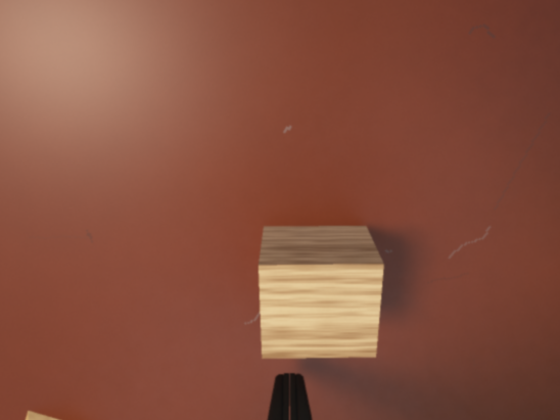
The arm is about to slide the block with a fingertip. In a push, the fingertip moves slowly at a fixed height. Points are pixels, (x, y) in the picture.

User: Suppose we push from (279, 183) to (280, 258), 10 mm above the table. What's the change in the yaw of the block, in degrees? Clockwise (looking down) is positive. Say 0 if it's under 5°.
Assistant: -13
